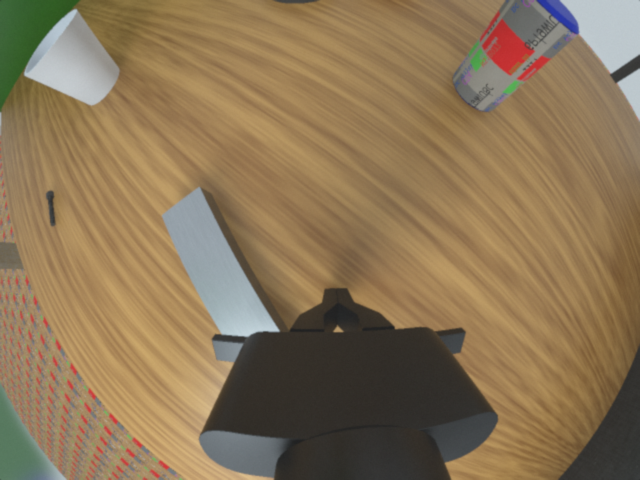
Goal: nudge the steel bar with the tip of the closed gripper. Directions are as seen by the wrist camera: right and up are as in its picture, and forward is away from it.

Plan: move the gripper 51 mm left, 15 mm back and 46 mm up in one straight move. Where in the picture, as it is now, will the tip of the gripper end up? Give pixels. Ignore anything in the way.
[253, 230]

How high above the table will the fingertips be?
29 mm

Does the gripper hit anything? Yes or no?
No
